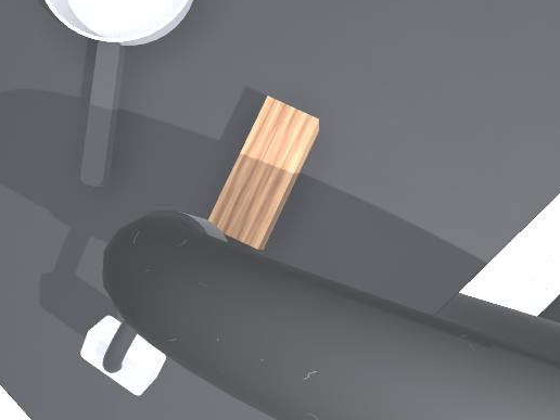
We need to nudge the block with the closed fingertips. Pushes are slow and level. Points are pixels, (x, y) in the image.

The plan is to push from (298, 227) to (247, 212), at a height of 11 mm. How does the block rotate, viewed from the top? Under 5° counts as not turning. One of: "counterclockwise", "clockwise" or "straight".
clockwise
